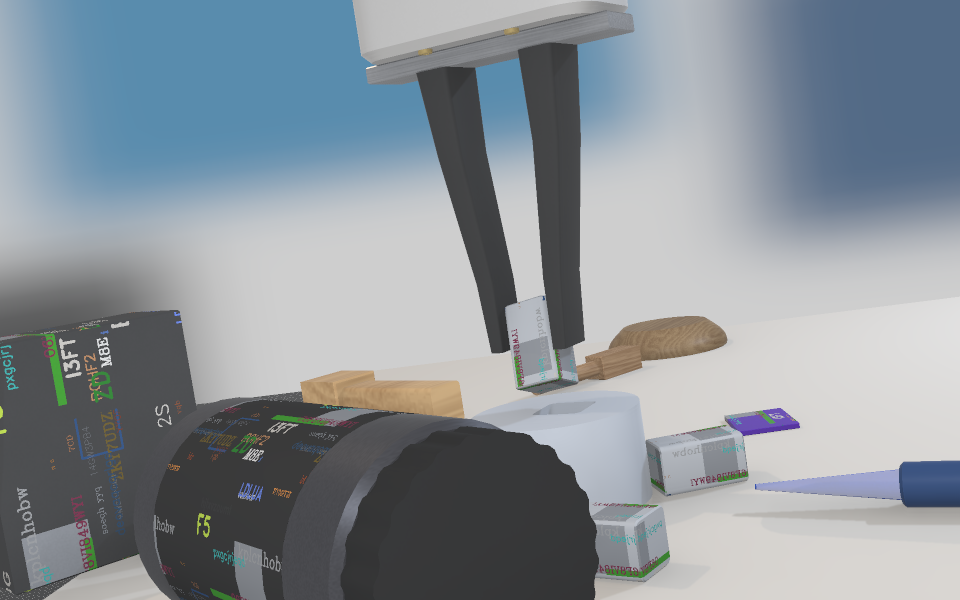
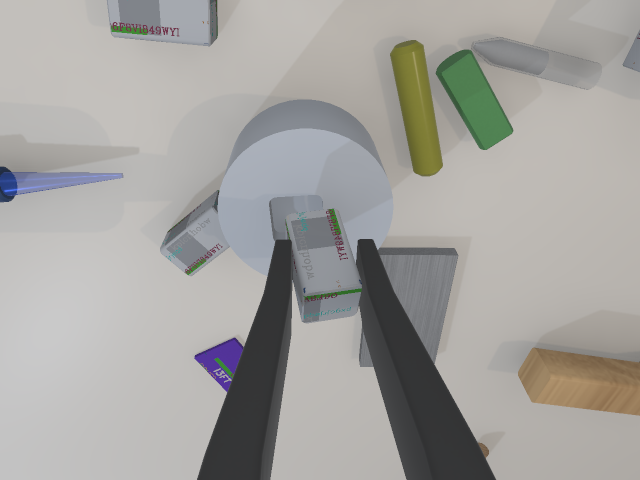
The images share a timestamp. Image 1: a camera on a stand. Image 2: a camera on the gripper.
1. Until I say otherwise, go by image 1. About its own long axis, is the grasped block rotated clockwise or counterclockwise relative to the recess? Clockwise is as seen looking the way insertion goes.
clockwise

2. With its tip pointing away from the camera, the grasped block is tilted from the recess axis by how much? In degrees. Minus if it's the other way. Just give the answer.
-21

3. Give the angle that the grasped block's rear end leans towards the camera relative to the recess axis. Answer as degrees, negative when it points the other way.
-21

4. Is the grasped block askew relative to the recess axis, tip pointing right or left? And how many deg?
0°
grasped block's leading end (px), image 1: [547, 386]
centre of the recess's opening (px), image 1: [564, 408]
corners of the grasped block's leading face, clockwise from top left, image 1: [515, 389], [555, 378], [579, 383], [539, 393]
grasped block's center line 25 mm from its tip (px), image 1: [537, 317]
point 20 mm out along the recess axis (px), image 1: [556, 351]
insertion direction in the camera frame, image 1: [0.15, 0.99, 0.08]
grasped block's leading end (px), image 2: [311, 228]
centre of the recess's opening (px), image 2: [297, 219]
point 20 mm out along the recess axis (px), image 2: [297, 251]
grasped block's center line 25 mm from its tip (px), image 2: [328, 291]
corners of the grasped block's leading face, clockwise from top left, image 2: [286, 213], [337, 208], [333, 241], [286, 247]
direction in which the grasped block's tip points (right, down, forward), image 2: [-0.21, -0.76, 0.62]
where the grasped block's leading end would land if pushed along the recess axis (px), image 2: [310, 216]
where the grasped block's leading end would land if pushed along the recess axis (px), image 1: [551, 409]
